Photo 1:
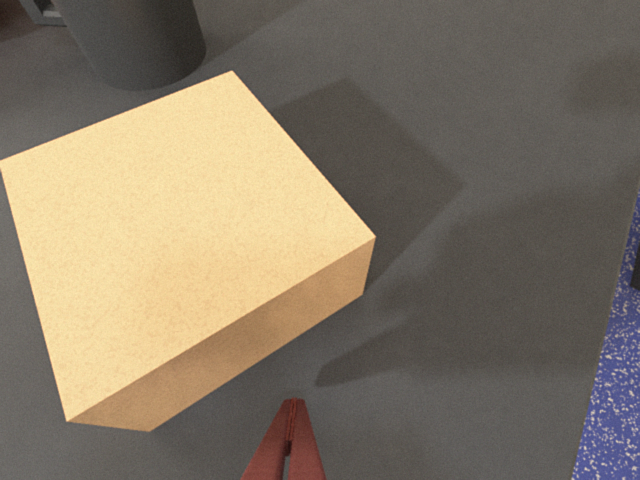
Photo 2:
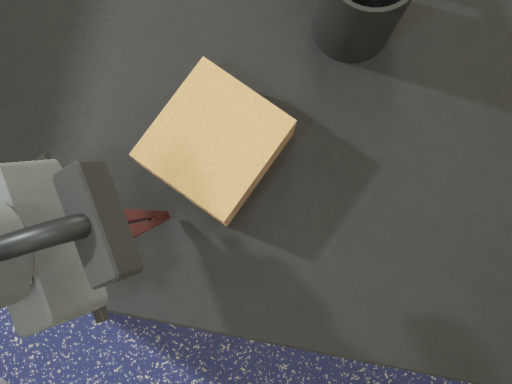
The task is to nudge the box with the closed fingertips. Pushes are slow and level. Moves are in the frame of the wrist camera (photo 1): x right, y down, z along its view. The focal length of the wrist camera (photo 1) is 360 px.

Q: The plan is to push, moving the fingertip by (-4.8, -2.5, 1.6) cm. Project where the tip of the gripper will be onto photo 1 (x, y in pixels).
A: (169, 318)

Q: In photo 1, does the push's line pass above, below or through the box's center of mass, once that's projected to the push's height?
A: Below it

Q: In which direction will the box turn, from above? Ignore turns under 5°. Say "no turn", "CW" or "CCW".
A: CW

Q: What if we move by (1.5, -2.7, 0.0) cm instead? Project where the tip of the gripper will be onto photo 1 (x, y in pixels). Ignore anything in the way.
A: (339, 321)

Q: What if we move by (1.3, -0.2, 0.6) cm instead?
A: (334, 391)

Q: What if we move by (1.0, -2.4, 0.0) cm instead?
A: (325, 330)

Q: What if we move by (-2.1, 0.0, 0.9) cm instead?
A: (237, 393)

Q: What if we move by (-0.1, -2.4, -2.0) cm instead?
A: (286, 350)
